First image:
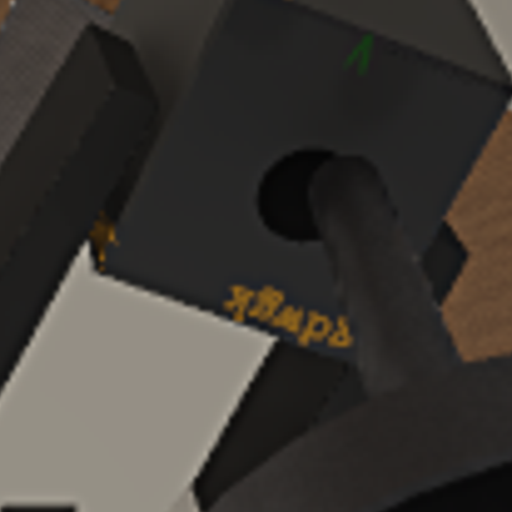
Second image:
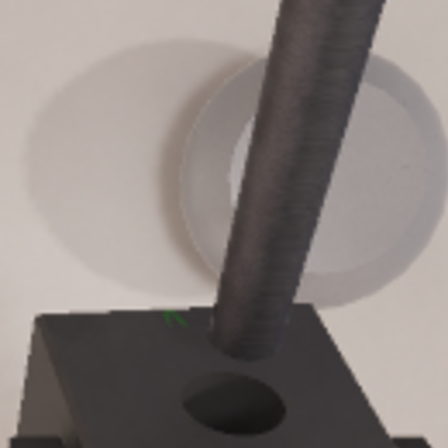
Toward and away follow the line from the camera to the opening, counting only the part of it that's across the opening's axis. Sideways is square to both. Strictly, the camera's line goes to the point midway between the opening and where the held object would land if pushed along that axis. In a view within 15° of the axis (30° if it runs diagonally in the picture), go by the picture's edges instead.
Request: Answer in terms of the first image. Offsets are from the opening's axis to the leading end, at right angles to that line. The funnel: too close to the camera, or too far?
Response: Too close
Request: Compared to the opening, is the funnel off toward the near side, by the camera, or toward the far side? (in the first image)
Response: Toward the near side, 1.9 mm.
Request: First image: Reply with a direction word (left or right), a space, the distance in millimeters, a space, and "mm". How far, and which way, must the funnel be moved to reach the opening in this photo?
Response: left 3.6 mm
